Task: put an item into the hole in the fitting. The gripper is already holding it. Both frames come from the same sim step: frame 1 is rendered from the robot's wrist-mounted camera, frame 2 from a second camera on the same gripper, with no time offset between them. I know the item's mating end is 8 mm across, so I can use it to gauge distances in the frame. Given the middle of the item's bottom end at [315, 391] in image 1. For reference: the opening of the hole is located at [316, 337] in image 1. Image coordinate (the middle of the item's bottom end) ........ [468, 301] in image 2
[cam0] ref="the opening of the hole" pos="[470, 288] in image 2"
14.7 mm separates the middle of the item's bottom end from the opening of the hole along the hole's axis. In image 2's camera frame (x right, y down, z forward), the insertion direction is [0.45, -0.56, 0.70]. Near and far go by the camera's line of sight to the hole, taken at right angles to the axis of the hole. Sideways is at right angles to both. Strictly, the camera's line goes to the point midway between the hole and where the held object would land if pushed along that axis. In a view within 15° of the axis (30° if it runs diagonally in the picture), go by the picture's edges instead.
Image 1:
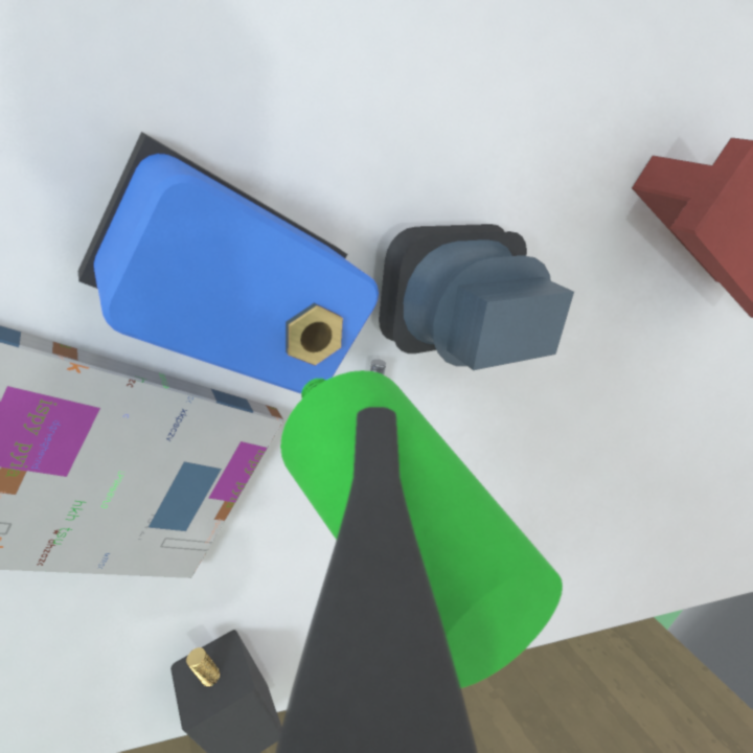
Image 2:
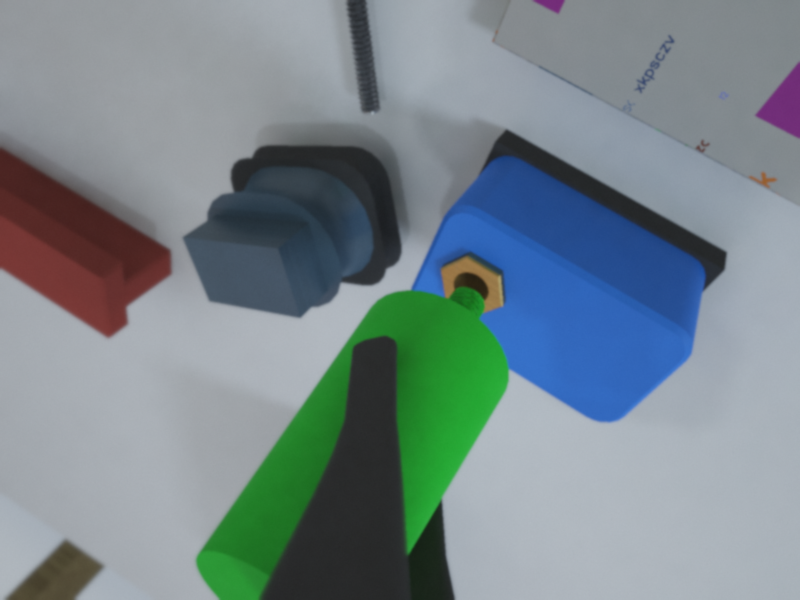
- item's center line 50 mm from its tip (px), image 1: [424, 533]
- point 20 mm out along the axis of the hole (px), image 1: [348, 372]
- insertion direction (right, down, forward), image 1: [-0.47, -0.47, 0.75]
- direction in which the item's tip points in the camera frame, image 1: [-0.46, -0.46, 0.76]
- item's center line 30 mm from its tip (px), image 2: [405, 398]
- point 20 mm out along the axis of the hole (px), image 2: [436, 338]
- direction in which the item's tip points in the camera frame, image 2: [0.45, -0.56, 0.69]
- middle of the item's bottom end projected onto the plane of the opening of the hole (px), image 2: [492, 265]
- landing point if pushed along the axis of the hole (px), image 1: [294, 364]
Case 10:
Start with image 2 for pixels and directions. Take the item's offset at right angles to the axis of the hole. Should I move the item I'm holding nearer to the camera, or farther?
I should move it farther.
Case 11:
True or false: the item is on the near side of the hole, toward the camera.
True
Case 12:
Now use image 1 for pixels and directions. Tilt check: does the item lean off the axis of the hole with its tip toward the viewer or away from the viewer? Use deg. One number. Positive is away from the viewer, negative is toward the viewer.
1
